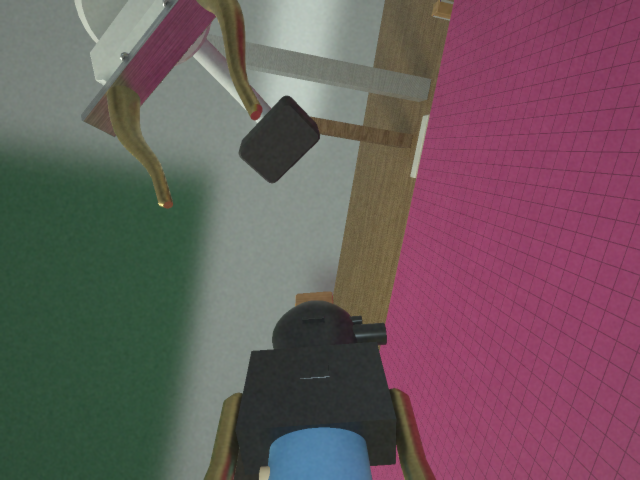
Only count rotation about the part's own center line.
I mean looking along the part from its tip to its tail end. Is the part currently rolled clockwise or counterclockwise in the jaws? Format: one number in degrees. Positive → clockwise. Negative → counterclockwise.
3
